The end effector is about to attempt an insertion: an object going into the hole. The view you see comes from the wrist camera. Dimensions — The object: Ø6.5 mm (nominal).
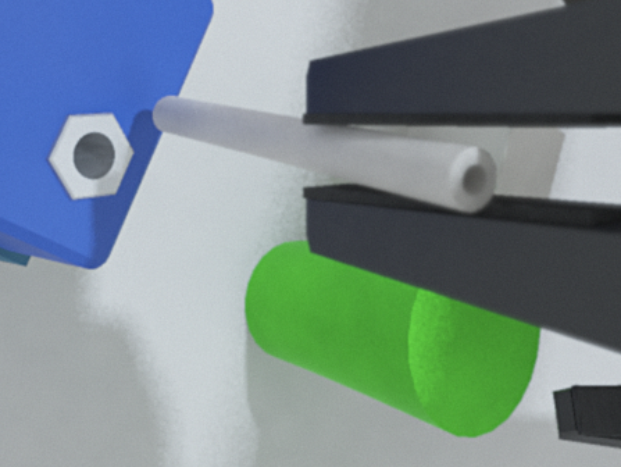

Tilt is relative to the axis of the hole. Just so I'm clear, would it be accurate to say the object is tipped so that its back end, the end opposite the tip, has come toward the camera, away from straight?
Yes
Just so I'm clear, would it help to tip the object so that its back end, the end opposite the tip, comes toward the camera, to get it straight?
No
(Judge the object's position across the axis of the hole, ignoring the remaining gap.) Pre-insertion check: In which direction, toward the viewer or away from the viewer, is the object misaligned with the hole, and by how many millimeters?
Away from the viewer, 10.6 mm
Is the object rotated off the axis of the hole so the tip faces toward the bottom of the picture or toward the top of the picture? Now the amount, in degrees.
Up, 5°
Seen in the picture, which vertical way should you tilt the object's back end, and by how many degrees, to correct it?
Up, 5°
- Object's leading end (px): (170, 114)
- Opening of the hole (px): (94, 155)
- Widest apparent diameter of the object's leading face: 37 px
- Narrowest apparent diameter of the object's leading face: 35 px
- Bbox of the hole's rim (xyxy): [72, 131, 115, 179]
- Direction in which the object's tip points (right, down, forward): [-0.54, -0.07, 0.84]
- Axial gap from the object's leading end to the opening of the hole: 0.66 cm
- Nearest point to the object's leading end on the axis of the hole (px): (115, 157)
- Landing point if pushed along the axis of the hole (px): (148, 114)
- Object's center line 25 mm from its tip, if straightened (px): (265, 114)
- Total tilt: 13°
